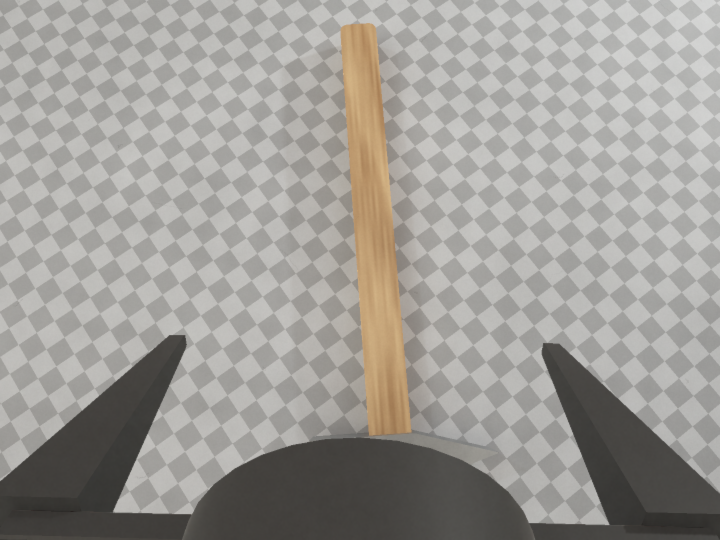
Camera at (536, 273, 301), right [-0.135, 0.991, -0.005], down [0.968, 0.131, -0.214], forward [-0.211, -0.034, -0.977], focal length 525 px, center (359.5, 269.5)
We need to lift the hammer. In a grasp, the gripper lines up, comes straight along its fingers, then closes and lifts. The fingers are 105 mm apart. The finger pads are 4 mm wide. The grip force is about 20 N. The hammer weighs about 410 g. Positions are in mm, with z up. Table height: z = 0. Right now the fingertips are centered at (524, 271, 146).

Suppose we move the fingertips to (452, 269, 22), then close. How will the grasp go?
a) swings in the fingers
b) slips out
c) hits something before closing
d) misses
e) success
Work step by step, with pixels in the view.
Open fingertips: (282, 228) and (471, 232)
Their height above the table: 22 mm
Way in: clear.
Between the pads: nothing. They close 3 mm short of it.
Answer: d

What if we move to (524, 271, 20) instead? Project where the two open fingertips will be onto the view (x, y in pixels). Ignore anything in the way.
(263, 359) and (462, 364)

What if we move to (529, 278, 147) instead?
(202, 358) and (564, 367)
